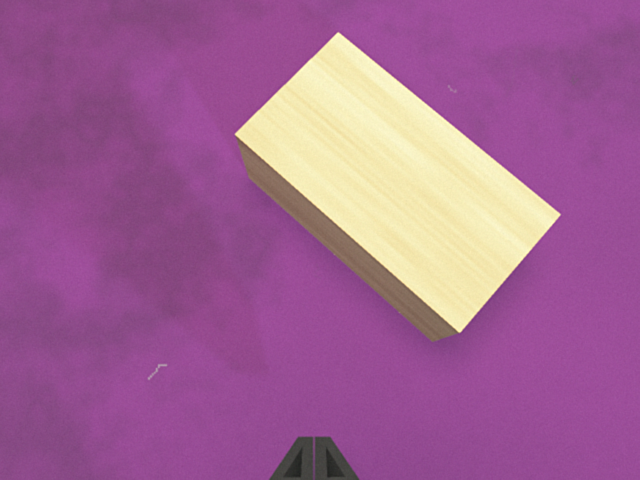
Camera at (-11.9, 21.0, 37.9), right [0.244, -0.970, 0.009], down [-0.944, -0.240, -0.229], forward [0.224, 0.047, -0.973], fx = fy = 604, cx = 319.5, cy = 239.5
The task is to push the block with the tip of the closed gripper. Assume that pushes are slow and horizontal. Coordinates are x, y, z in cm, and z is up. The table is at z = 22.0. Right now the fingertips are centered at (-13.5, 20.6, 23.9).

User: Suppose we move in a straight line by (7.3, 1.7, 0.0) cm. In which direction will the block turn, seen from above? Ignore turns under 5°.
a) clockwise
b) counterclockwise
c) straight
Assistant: a

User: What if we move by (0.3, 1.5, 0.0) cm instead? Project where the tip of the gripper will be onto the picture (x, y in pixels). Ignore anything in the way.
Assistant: (252, 427)

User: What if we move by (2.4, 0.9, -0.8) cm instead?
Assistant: (304, 346)
